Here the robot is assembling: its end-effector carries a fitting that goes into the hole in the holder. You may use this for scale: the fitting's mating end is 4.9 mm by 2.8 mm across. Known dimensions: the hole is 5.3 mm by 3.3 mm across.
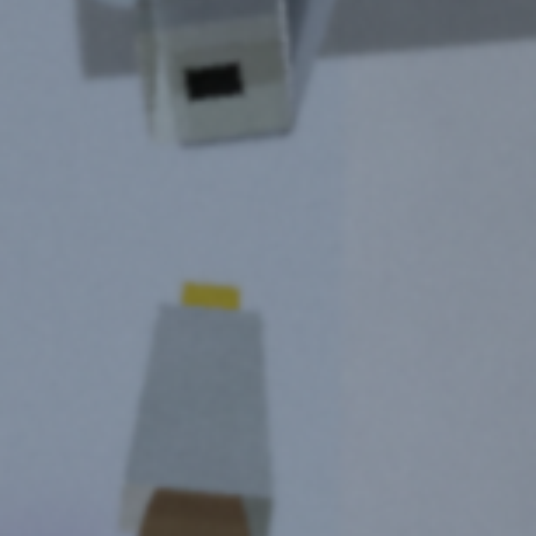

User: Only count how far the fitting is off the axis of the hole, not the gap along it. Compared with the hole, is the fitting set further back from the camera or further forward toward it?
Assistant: Further back

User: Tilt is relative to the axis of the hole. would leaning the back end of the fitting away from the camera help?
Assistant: yes

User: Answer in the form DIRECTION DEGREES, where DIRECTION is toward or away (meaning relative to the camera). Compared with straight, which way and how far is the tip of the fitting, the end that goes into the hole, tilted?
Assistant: away 2.4

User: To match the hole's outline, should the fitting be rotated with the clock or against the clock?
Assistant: against
